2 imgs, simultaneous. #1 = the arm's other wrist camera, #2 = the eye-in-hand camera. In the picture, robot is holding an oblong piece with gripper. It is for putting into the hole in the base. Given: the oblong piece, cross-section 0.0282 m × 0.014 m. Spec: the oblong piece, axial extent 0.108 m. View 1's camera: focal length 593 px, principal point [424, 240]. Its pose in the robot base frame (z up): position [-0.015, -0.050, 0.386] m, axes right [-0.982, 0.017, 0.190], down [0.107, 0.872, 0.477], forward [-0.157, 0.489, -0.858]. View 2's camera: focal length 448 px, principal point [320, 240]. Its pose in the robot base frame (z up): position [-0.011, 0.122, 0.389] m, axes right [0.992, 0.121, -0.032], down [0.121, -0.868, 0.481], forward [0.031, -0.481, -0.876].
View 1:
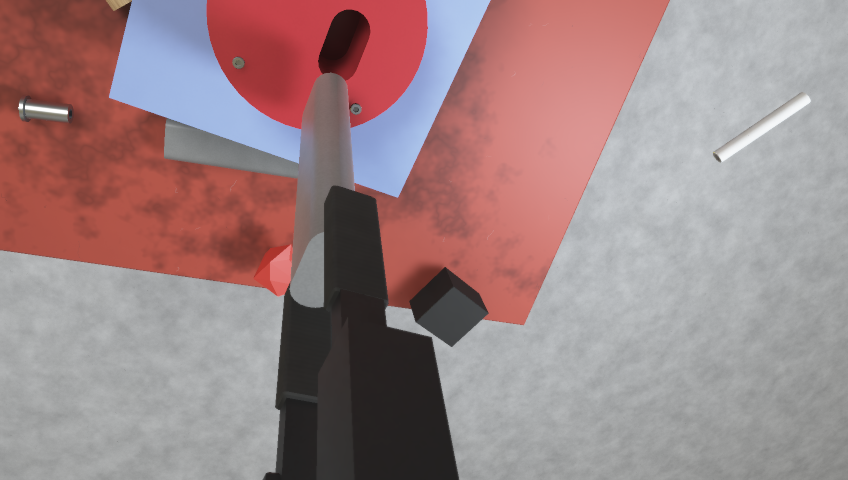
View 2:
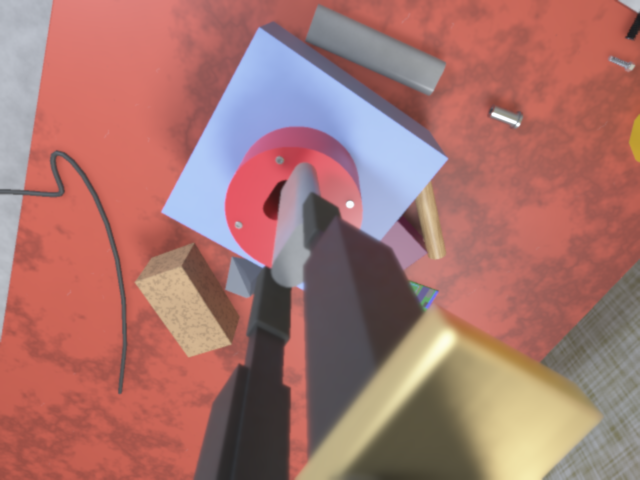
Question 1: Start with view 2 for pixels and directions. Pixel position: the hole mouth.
[281, 200]
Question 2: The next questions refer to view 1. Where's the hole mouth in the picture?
[344, 46]
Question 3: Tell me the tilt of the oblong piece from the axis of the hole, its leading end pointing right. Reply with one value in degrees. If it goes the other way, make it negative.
3
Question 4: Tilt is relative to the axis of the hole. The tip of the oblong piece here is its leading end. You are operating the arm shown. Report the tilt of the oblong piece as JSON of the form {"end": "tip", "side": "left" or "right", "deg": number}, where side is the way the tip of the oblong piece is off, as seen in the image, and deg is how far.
{"end": "tip", "side": "right", "deg": 3}
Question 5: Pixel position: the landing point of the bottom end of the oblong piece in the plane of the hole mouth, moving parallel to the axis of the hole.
[323, 93]
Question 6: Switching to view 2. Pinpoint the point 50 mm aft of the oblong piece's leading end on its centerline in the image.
[299, 208]
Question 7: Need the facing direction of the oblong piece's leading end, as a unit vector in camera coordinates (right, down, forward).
[-0.05, -0.36, 0.93]
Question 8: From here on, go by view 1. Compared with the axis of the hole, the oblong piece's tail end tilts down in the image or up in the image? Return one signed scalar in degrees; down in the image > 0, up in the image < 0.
8
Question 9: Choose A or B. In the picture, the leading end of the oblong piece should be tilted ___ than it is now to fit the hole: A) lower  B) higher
A
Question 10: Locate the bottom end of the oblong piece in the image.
[324, 104]
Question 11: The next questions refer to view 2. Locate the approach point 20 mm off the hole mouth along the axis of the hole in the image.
[277, 213]
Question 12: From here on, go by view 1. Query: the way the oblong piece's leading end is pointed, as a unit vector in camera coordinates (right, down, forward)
[-0.13, -0.60, 0.79]
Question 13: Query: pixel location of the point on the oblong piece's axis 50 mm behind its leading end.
[324, 164]
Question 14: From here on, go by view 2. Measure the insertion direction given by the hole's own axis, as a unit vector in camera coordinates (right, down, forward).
[0.03, -0.48, 0.88]
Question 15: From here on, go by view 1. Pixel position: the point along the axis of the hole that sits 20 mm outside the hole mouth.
[347, 56]
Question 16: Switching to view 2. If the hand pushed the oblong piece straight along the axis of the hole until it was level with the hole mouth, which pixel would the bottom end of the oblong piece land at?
[300, 174]
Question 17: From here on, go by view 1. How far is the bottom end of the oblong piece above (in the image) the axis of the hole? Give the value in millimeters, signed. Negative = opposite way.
-19.7
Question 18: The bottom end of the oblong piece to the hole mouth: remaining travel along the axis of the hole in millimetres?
16.4 mm
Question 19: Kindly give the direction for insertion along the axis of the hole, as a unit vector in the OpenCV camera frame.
[-0.19, -0.48, 0.86]
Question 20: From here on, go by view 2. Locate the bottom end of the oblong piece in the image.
[298, 184]
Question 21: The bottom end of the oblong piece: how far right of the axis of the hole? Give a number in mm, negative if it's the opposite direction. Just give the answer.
8.4
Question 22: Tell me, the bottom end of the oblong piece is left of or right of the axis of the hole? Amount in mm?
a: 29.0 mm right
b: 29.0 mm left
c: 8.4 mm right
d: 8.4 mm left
c
